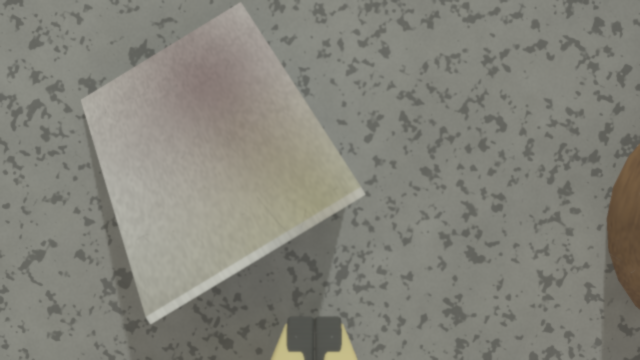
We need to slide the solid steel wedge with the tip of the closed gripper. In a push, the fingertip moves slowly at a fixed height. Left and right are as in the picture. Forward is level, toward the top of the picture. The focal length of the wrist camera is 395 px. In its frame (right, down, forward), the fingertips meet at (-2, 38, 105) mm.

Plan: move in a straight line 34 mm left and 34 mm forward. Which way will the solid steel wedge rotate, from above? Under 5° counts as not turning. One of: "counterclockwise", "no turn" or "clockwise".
clockwise
